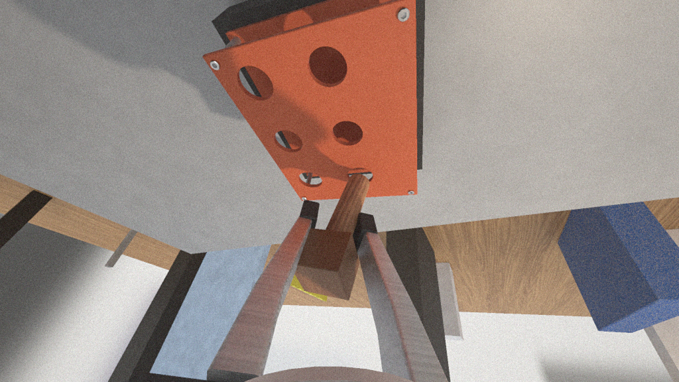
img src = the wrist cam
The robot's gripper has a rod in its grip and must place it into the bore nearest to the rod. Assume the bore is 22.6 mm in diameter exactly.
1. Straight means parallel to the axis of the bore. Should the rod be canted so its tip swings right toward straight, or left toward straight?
Left

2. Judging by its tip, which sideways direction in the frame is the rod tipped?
Right

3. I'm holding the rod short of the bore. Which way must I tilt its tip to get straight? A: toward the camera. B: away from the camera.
A
